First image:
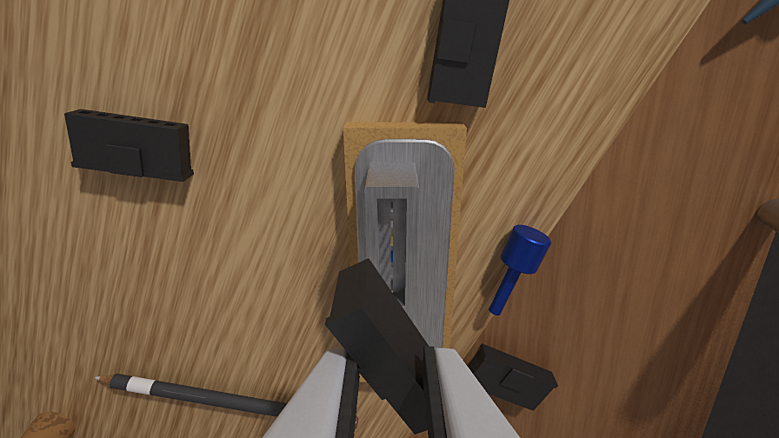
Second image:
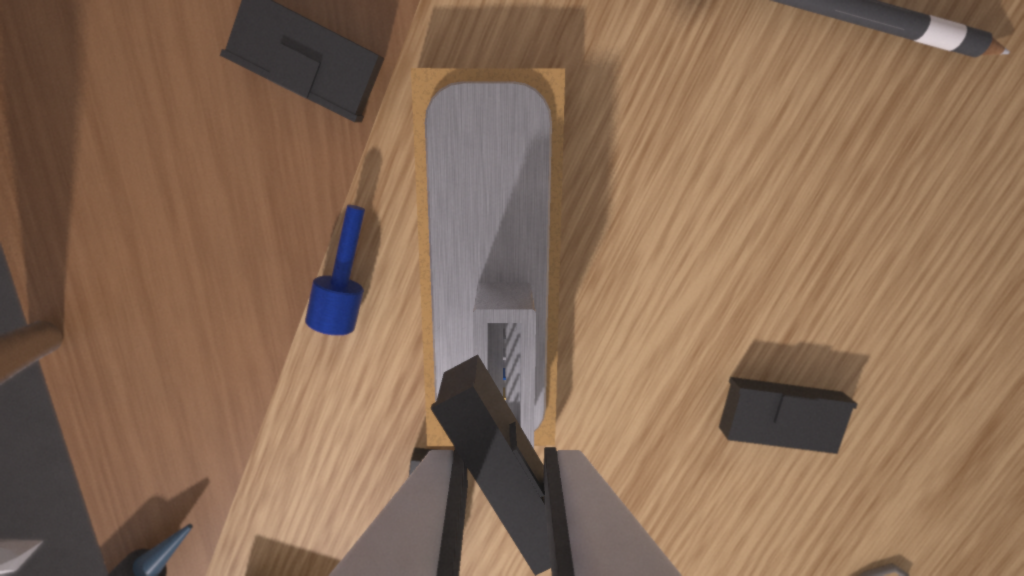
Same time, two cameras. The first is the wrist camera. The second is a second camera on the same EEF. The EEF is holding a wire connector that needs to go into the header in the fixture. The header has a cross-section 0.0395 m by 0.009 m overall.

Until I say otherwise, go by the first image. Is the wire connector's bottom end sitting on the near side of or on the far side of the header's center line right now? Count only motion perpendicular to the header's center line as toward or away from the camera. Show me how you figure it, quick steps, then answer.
The first image: leading end at (392, 317), header at (391, 255)
The second image: leading end at (504, 435), header at (504, 391)
Let g be the gap along the axis, d the offset away from the first image's camera, and s the offset to the right in the first image
s ≈ 0.2 mm
In the first image it looks 16.5 mm out along the axis: 0.49 g + 0.87 d = 16.5
In the second image it looks 9.6 mm out along the axis: 0.45 g - 0.89 d - 0.01 s = 9.6
Solving: g = 27.8 mm, d = 3.3 mm
Answer: far side
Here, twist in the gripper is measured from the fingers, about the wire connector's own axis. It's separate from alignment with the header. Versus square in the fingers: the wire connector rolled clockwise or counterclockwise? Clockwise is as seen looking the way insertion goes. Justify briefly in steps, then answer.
Across its leading end, its midline runs from (378, 323) to (406, 312)
Square in the fingers, that would run from (376, 317) to (408, 318)
So it's rolled about 29° counterclockwise
Answer: counterclockwise
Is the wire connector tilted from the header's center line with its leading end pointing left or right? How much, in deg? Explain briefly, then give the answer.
Leading end at (392, 317)
10 mm back along its center line: (391, 345)
If it were straight, that would be at (391, 343)
The difference has a component of 0.3 px left
At about 4.09 px/mm, that's 0.3 / 4.09 = 0.1 mm
Its tail end leans asin(0.1 / 10) = 1° that way, so its leading end points right
Answer: right, 1°
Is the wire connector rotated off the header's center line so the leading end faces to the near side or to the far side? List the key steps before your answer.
If it were straight, the wire connector would be seen about 38° from end-on
It's seen about 41° from end-on
Its tail end leans 41 - 38 = 3° to the far side, so its leading end points to the near side
Answer: near side
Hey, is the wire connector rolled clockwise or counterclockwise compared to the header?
counterclockwise
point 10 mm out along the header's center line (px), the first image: (391, 271)
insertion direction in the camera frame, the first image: [0.01, -0.43, 0.90]
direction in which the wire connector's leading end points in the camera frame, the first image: [0.01, -0.48, 0.88]
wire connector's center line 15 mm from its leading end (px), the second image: (505, 471)
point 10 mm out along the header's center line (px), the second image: (504, 409)
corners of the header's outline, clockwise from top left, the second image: (487, 323), (521, 322), (520, 455), (488, 455)
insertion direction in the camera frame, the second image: [-0.01, -0.28, 0.96]
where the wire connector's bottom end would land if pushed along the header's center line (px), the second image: (503, 380)
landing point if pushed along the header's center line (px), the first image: (392, 264)
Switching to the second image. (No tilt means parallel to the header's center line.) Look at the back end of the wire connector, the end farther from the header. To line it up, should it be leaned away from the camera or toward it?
Away
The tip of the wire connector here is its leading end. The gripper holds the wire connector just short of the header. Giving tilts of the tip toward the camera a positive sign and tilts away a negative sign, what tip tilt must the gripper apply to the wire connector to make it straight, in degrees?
+4°
